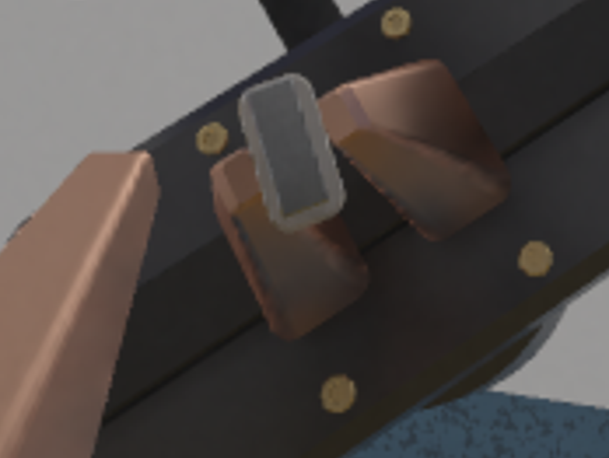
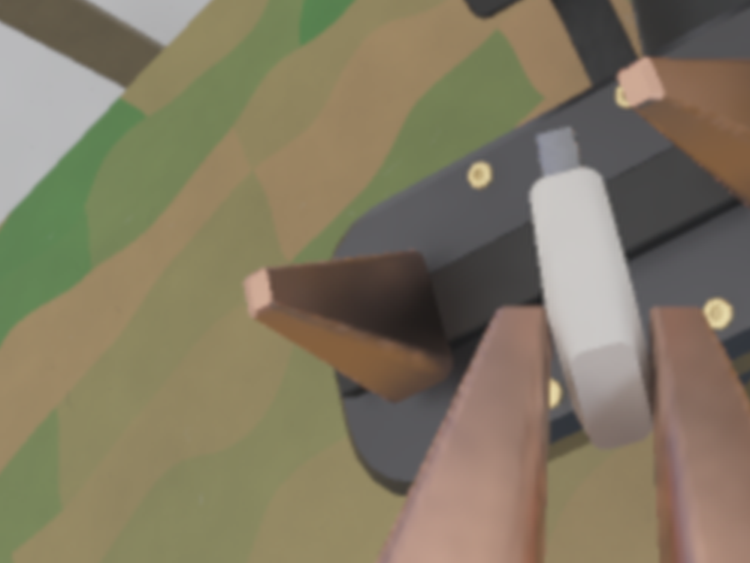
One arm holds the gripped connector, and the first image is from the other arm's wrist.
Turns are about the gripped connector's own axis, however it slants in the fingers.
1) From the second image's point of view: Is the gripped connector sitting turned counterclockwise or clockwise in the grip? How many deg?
counterclockwise, 12 degrees
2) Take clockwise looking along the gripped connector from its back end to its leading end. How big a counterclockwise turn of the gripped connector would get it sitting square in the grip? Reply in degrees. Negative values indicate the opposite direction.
-12
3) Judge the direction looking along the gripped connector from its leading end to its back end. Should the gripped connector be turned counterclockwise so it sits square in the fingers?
yes
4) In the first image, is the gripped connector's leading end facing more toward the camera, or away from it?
toward
